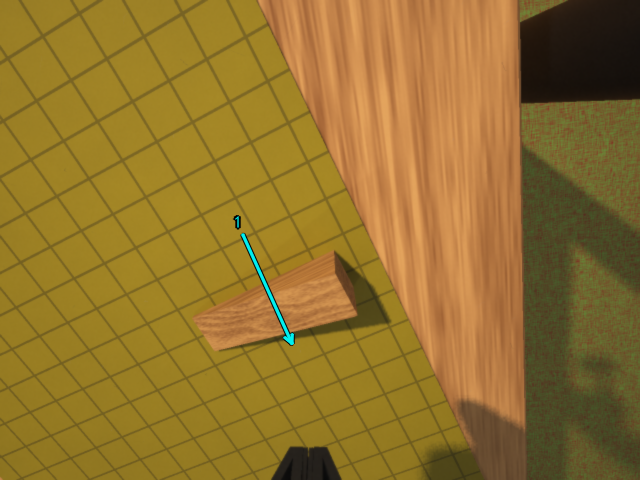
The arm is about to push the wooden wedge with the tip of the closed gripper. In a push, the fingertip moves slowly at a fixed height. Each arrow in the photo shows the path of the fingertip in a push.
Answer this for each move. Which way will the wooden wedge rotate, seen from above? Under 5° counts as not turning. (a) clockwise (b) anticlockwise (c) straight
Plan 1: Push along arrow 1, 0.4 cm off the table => b
